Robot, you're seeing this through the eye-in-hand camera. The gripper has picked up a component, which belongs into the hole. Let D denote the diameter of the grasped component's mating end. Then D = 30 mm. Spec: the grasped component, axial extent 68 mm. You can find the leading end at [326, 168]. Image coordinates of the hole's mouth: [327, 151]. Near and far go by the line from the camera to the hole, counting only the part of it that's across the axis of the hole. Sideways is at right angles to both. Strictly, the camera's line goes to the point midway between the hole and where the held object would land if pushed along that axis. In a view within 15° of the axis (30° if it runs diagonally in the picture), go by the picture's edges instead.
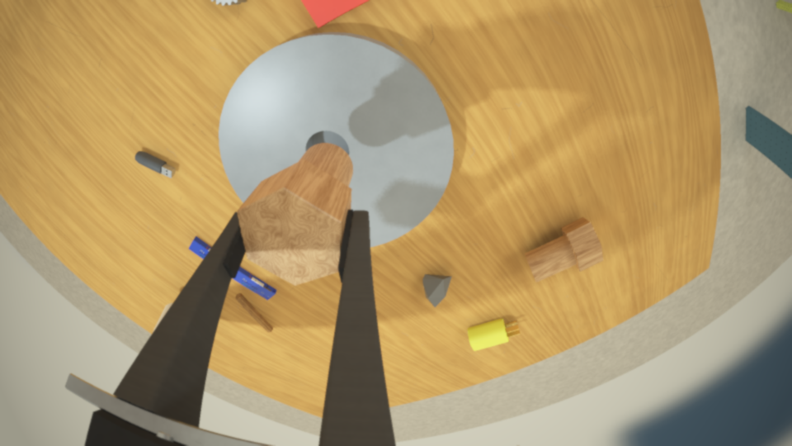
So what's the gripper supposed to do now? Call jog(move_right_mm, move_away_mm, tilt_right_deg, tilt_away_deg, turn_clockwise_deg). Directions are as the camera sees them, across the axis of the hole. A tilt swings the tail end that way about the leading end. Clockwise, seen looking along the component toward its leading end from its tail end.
jog(-3.8, 11.9, 3, 5, 0)

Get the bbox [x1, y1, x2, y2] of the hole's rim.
[305, 130, 349, 170]

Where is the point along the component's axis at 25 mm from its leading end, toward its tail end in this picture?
[315, 189]

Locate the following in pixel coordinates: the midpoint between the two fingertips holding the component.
[299, 216]

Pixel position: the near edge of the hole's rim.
[335, 132]

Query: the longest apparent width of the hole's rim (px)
44

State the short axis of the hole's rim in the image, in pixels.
39

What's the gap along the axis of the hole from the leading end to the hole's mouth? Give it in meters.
0.0400 m

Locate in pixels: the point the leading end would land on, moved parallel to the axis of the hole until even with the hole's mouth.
[338, 139]

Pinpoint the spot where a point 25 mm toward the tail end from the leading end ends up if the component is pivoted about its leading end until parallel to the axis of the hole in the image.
[317, 193]
